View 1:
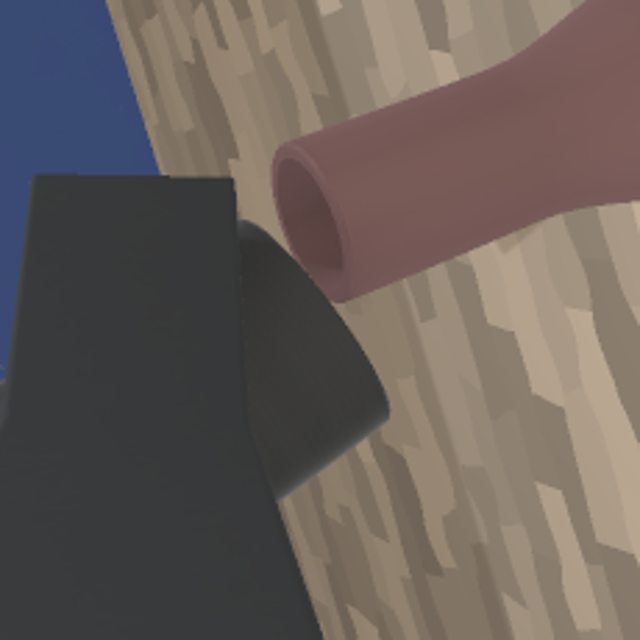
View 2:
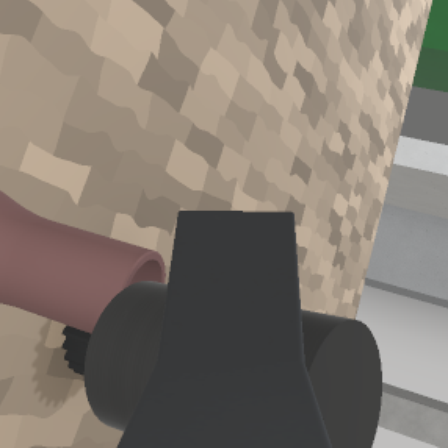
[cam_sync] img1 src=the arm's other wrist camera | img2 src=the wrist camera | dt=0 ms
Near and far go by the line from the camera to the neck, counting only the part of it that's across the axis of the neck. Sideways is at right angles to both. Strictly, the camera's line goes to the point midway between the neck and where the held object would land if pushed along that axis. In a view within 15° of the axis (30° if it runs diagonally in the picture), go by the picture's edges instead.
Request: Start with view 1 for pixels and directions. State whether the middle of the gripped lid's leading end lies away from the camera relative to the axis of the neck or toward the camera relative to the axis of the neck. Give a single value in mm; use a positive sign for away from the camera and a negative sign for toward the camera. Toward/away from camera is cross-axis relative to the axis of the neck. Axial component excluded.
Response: -5
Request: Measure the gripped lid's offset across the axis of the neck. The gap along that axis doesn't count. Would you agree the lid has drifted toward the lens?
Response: Yes
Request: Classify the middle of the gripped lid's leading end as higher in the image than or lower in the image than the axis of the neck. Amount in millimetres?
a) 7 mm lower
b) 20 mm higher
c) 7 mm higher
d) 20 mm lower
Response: a
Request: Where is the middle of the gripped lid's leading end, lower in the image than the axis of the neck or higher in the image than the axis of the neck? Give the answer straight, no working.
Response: Lower
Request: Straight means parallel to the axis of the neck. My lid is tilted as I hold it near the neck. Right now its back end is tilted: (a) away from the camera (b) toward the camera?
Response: a
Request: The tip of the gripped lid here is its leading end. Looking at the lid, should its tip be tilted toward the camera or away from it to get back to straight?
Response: away
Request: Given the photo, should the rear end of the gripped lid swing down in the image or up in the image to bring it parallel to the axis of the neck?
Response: Up
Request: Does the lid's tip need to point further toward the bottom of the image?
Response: Yes
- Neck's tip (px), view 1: [308, 224]
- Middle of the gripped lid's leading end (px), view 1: [313, 319]
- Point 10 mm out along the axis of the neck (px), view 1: [193, 266]
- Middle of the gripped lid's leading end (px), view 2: [135, 352]
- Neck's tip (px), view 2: [142, 298]
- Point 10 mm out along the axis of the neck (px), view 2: [204, 317]
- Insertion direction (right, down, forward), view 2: [-0.91, -0.16, 0.37]
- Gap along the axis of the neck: 4 mm
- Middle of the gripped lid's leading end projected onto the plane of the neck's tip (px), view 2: [108, 343]
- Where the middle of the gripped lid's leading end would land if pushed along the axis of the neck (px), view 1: [364, 299]
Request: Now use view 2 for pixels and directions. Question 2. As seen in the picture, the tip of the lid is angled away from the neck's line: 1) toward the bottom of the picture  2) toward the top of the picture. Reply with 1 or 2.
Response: 1
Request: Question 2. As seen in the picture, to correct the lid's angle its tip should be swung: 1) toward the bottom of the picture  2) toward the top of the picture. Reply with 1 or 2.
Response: 2
